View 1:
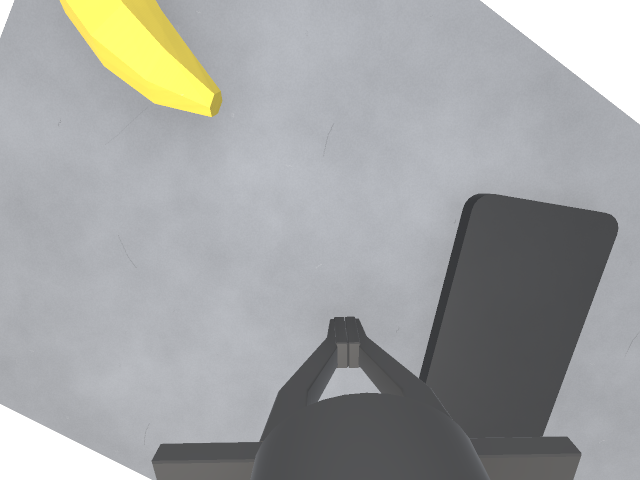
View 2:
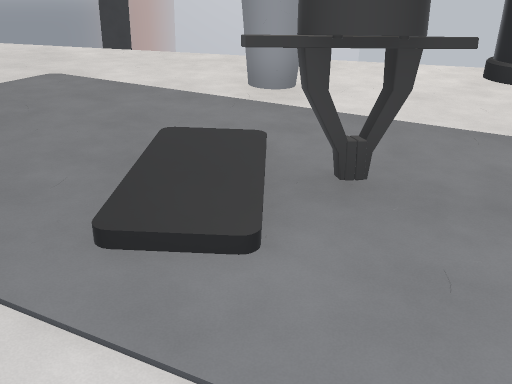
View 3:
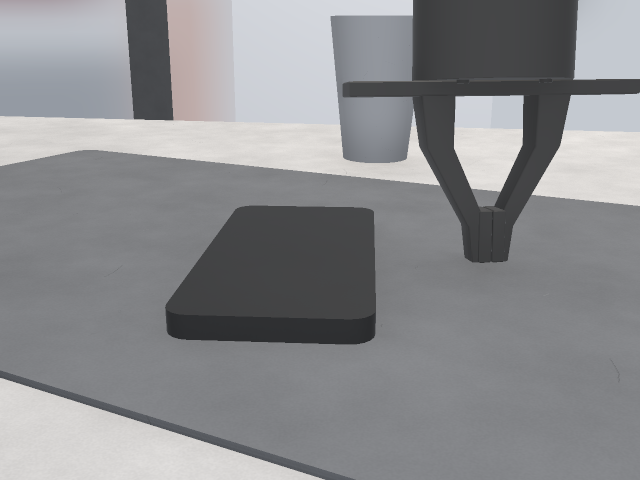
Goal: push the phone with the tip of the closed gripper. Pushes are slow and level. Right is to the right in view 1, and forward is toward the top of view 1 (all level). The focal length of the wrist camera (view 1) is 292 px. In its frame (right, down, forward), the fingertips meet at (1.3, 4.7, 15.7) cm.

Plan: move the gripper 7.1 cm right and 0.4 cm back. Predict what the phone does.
It slides along with almost no turn.
